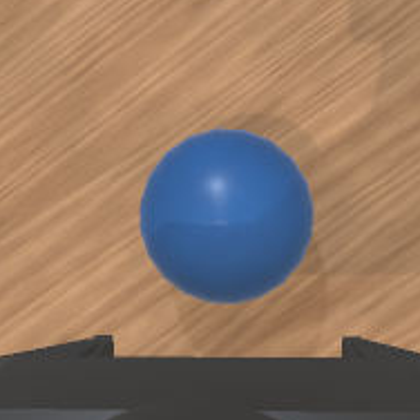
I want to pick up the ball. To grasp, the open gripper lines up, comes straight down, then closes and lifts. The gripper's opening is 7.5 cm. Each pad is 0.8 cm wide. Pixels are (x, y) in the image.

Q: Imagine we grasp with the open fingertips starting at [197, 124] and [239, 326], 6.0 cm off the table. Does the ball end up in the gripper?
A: No.
